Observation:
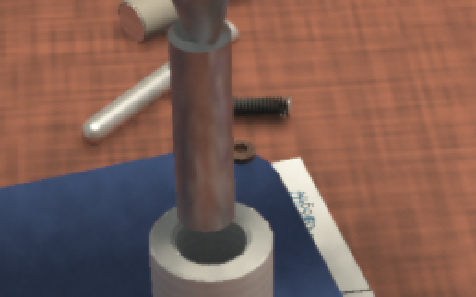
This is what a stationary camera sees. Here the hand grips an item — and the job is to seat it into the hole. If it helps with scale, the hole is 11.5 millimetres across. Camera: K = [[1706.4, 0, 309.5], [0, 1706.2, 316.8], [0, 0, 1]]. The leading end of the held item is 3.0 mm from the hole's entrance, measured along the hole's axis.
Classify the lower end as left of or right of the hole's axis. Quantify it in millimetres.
0.6 mm left
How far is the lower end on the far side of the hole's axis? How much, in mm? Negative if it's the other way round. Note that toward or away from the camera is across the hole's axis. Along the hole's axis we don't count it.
1.5
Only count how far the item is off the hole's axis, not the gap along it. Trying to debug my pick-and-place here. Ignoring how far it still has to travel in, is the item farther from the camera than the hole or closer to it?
Farther
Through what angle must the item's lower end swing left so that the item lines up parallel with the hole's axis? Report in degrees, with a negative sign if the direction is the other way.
0
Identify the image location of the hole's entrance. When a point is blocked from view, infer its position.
(211, 237)
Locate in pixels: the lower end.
(206, 217)
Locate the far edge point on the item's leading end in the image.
(205, 201)
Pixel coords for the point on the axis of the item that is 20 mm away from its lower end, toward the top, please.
(202, 116)
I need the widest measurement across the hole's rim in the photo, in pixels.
72
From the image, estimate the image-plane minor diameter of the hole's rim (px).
48
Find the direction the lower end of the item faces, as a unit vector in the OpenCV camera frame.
[-0.01, 0.71, 0.70]
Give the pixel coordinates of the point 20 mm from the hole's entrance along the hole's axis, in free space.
(207, 138)
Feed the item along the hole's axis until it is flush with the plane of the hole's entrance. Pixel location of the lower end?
(206, 231)
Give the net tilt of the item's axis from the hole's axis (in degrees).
0
